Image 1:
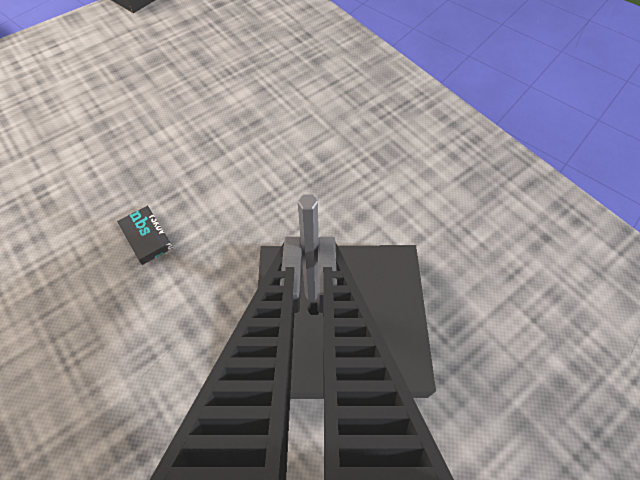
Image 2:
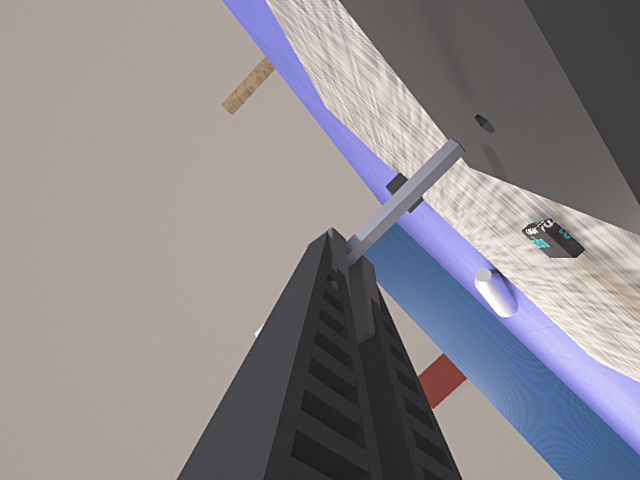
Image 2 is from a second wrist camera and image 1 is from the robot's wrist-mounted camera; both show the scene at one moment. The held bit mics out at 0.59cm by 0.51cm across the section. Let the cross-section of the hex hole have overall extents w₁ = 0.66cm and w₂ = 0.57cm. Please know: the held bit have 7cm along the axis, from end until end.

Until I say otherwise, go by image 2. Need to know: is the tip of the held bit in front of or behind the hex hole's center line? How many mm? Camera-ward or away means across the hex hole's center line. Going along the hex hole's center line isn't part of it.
3.3 mm behind
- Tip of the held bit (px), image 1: [311, 295]
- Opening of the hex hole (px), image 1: [314, 308]
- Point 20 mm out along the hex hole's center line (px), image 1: [313, 290]
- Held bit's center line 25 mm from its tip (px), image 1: [310, 269]
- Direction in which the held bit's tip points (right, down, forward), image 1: [0.00, 0.49, 0.87]
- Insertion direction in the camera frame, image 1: [0.00, 0.49, 0.87]
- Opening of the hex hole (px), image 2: [484, 124]
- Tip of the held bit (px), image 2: [457, 145]
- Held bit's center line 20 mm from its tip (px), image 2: [398, 204]
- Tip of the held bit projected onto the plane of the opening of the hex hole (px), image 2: [478, 124]
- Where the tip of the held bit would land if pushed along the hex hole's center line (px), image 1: [312, 301]
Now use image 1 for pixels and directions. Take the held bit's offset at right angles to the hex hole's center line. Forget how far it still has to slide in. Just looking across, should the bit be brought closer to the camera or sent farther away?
closer
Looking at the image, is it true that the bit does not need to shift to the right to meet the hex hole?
No
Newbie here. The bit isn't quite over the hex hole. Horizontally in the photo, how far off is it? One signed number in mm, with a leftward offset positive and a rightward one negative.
+0.8 mm
